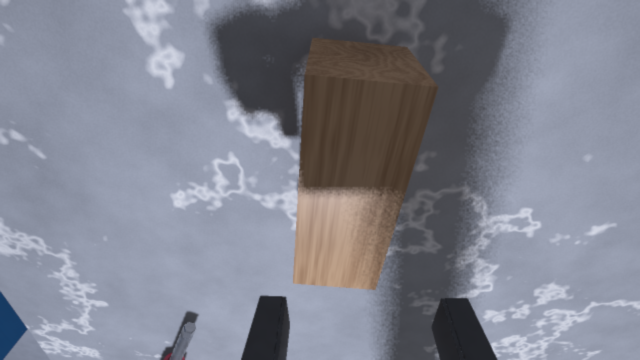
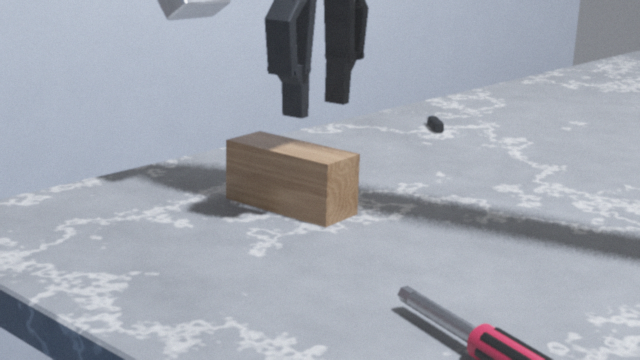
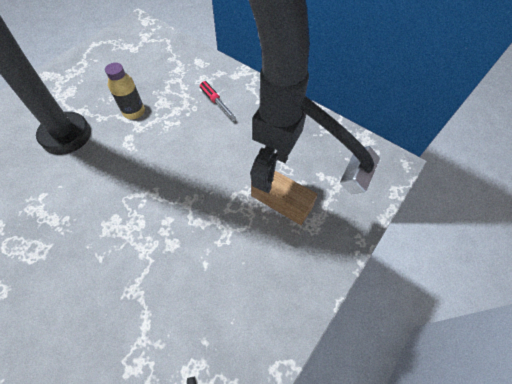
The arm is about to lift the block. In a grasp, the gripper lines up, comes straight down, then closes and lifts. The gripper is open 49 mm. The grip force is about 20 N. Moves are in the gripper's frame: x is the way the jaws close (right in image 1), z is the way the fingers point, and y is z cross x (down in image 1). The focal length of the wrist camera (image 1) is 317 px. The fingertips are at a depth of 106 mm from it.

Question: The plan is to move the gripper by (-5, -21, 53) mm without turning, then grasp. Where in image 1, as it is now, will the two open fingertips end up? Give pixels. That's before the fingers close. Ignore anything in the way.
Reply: (286, 171) and (399, 171)

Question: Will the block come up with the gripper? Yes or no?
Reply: Yes

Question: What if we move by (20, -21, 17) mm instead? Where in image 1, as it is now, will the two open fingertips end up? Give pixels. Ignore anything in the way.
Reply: (347, 231) and (494, 232)

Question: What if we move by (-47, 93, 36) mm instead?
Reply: (229, 342) and (310, 344)
